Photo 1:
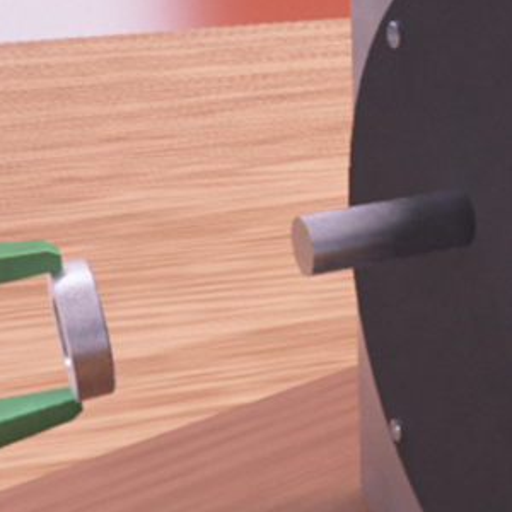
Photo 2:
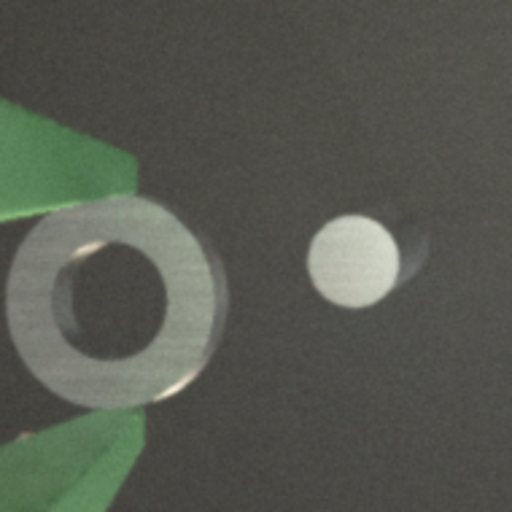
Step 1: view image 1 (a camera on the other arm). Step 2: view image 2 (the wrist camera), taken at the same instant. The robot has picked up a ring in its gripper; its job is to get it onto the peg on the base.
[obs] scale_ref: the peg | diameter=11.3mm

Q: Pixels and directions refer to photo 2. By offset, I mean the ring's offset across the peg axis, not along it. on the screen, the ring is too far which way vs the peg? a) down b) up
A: a
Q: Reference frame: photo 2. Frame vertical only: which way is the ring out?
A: Toward the bottom
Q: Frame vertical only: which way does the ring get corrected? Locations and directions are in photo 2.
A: Toward the top
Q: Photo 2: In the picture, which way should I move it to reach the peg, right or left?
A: right
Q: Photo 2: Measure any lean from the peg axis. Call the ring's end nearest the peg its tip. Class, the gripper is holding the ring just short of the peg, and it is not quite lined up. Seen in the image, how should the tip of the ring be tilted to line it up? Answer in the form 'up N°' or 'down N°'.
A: up 2°
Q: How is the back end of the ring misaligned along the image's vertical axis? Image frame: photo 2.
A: Tilted up
